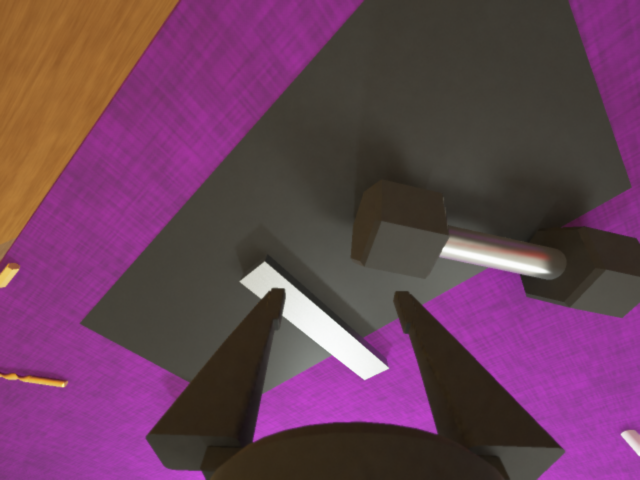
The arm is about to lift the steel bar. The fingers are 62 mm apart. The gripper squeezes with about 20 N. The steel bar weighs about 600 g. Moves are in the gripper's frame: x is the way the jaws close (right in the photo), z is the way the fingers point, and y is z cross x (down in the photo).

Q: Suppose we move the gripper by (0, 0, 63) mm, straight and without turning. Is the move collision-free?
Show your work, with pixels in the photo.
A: Path of the gripper's tip: (339, 294) to (336, 240)
Height above the table: 79 mm to 16 mm
After 22 mm, a finger hits the dumbbell at (398, 269).
Answer: No.

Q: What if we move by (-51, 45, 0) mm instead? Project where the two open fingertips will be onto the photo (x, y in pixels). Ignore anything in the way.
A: (213, 342) and (306, 345)

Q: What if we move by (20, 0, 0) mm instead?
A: (320, 294) and (428, 297)
